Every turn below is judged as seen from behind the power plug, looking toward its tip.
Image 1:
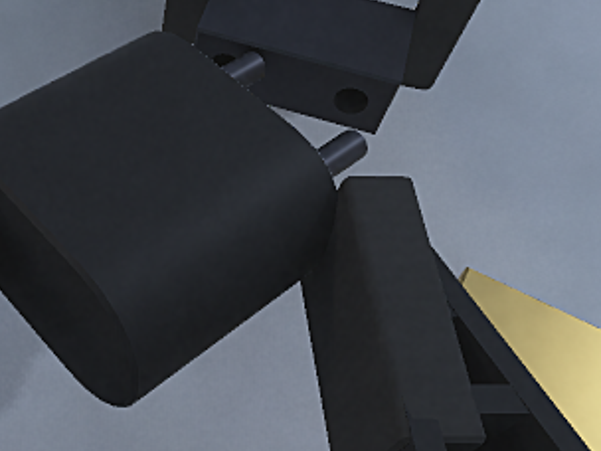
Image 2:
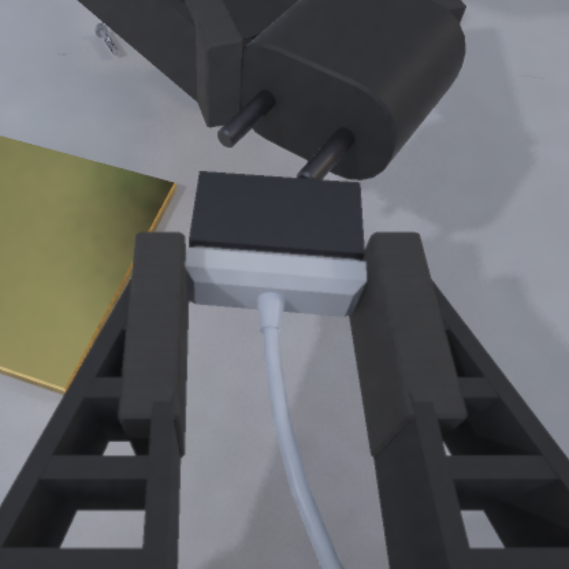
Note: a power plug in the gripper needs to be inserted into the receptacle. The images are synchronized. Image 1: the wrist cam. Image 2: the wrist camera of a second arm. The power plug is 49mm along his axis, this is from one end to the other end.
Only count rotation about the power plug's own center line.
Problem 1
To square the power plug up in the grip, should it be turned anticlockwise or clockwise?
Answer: Anticlockwise
